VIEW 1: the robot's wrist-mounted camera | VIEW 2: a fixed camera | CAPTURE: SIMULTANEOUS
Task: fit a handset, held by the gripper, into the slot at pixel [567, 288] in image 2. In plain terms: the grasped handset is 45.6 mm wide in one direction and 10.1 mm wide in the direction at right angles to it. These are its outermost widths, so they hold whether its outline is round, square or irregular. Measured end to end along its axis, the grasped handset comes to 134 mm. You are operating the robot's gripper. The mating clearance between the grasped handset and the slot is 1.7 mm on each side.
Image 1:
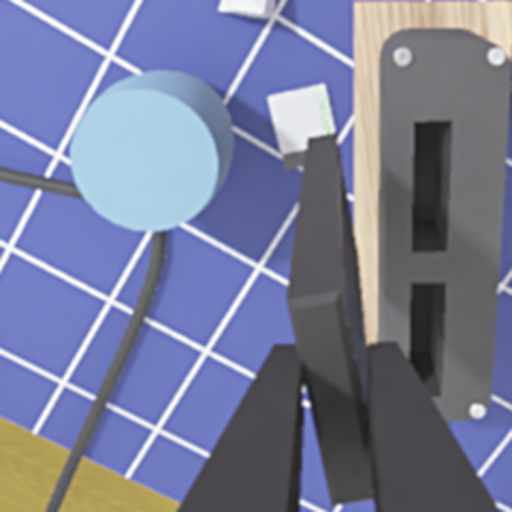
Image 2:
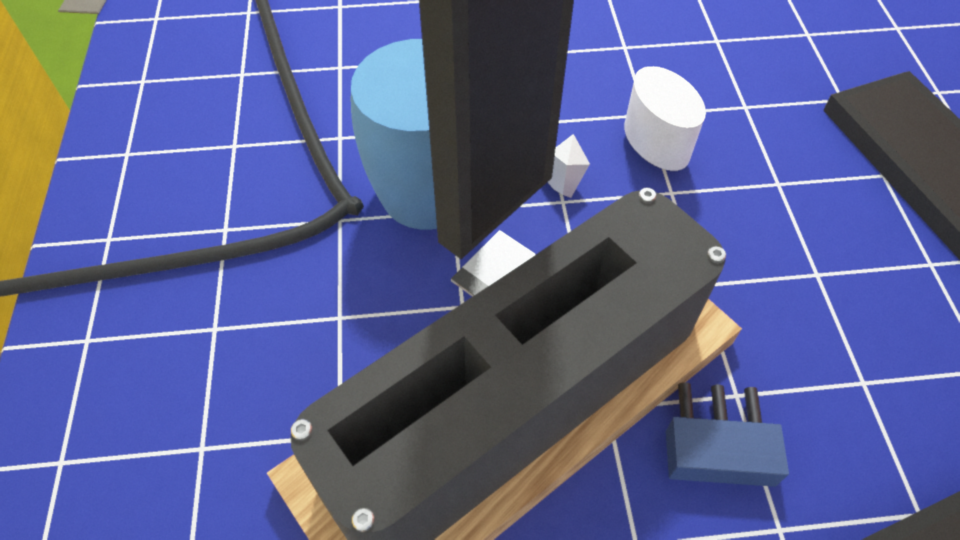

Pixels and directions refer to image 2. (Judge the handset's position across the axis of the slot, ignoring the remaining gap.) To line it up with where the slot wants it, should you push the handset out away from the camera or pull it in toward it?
Pull in
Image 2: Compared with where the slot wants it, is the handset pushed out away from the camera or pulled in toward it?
Pushed out
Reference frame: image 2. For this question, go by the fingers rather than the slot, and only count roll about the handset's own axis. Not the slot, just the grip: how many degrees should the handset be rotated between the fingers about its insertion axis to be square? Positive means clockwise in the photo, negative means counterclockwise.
9.7°
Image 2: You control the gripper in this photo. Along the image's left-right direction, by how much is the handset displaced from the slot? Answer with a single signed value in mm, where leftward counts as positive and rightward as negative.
+25.4 mm
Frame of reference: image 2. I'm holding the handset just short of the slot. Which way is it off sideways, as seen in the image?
Left.
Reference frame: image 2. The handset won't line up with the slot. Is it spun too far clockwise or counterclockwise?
It's spun 9.7° too far counterclockwise.
